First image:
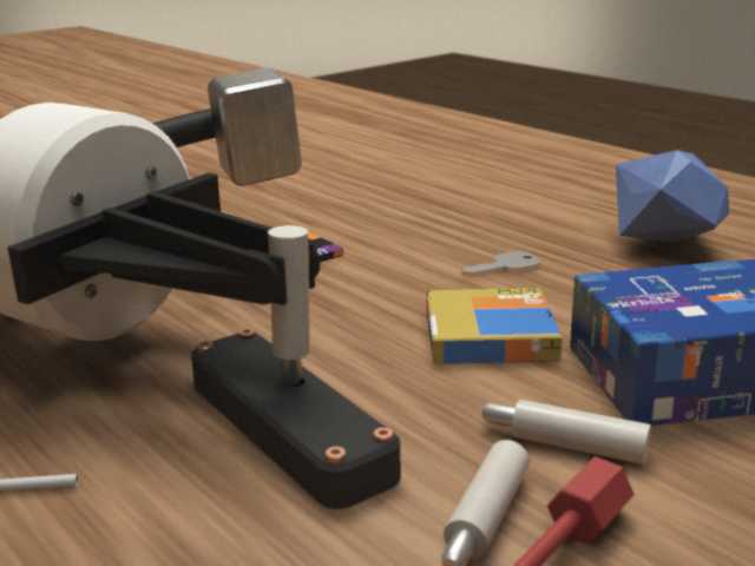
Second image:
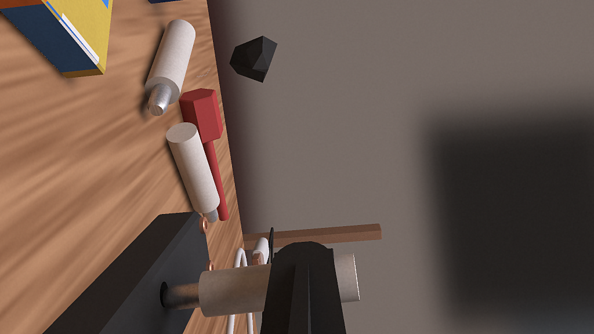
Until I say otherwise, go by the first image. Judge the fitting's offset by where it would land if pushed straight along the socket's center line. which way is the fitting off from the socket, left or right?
left

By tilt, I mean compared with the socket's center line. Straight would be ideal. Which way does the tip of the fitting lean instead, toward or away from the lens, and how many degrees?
Toward the lens, 2°

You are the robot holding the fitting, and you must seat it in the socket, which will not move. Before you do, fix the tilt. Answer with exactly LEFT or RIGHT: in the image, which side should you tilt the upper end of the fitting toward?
LEFT

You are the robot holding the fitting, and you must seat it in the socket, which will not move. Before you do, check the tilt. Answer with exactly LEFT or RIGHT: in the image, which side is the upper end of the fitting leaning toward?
RIGHT
